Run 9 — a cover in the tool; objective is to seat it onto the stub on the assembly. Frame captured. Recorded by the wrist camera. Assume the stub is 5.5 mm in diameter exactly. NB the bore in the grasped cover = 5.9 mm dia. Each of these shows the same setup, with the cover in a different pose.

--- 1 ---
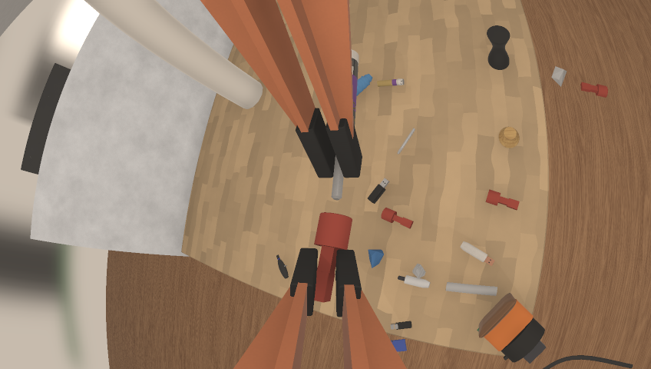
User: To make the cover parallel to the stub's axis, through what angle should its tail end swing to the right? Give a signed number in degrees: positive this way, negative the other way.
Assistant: 5

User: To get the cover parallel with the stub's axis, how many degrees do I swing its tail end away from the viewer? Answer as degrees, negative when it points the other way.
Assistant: -3

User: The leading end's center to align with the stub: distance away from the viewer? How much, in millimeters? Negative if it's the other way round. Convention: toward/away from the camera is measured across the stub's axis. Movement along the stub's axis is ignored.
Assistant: -1.3

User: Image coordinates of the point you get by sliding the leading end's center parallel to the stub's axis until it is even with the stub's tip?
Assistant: (337,200)

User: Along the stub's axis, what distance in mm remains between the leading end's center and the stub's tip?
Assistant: 8.7 mm

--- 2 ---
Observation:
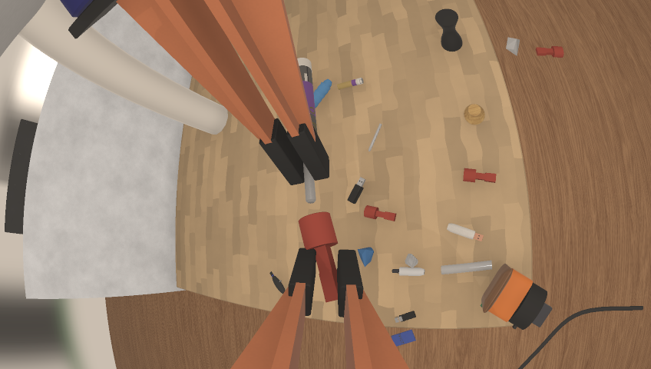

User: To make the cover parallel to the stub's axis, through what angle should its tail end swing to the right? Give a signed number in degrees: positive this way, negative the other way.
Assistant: -9

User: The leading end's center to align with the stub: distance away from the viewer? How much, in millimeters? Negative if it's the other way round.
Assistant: 0.7

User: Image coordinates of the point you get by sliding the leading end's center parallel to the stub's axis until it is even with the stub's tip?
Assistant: (312,202)

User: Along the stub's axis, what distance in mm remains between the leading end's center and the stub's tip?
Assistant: 8.4 mm

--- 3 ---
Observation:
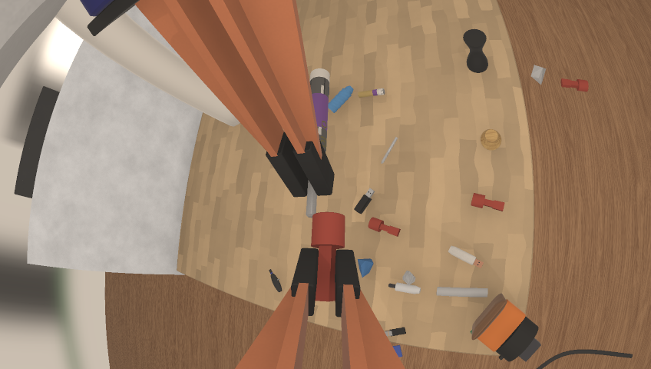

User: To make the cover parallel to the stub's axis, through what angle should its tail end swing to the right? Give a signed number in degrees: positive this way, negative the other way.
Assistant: 0

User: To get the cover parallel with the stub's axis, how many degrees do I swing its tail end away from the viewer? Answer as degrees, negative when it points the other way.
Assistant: 0

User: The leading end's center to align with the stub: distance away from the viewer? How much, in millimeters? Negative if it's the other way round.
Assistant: 5.7

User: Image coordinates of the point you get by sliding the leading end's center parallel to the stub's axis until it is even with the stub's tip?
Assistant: (328,215)

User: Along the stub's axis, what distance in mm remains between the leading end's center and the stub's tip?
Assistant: 0.5 mm

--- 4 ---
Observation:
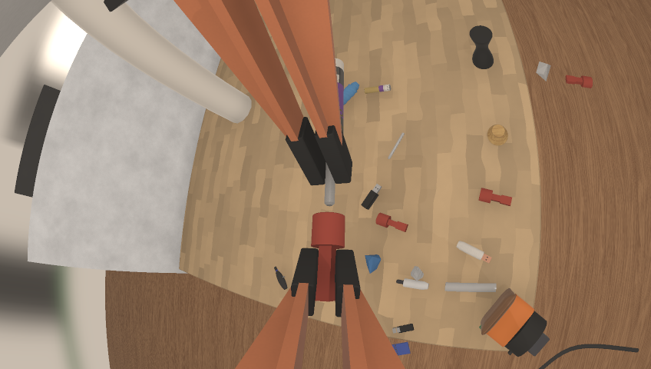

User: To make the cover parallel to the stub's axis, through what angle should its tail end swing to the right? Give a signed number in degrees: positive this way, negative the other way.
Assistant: 0

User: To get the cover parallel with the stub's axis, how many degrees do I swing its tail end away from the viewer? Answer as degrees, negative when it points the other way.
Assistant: 0

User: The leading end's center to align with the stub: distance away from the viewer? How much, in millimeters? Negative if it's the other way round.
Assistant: 0.0

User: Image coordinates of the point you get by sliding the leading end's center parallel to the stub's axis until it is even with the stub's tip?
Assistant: (329,205)

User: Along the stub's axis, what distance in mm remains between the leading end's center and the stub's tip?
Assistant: 5.9 mm
